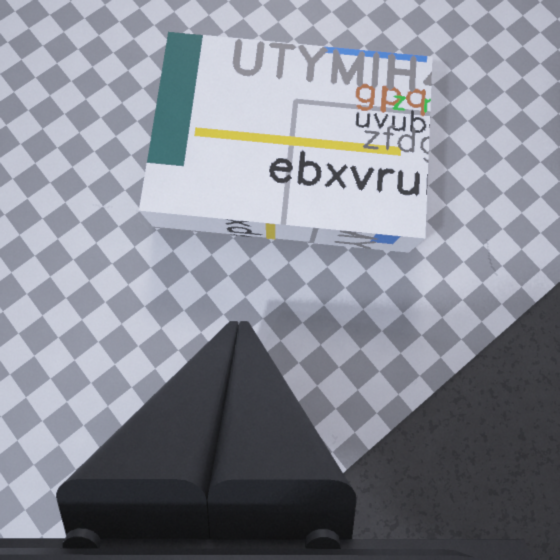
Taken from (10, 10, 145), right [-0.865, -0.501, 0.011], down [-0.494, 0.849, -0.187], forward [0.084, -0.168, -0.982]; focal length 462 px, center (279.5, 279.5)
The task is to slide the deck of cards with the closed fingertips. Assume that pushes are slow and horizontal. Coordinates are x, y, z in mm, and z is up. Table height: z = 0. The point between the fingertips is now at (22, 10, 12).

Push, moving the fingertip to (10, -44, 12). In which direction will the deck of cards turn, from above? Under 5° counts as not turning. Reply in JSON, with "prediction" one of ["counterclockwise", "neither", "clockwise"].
{"prediction": "counterclockwise"}
